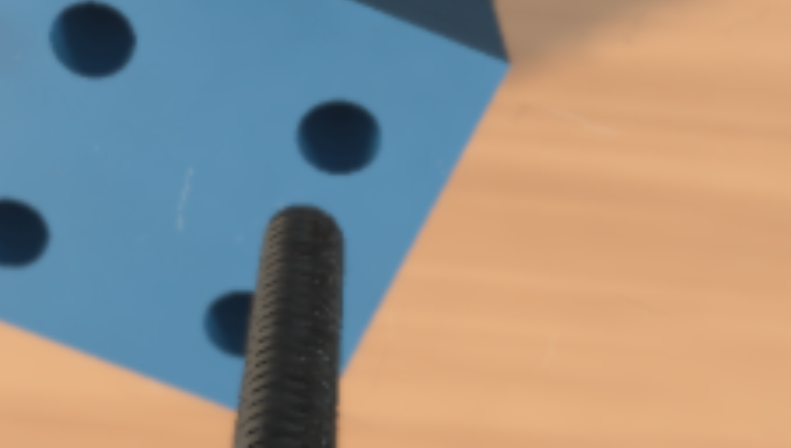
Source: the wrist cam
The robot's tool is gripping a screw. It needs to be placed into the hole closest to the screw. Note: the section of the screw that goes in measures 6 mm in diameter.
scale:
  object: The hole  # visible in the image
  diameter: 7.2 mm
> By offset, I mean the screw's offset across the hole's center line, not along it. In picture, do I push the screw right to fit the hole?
Yes

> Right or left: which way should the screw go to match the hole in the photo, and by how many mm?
Right, 2.7 mm

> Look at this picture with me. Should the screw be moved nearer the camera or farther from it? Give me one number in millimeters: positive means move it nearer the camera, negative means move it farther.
-1.8 mm

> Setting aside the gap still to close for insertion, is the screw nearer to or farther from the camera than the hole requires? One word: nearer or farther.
nearer

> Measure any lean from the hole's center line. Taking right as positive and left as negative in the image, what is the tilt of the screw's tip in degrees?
3°

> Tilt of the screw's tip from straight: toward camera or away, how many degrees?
Away, 5°

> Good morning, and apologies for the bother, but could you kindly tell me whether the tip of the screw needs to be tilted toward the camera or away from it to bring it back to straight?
Toward
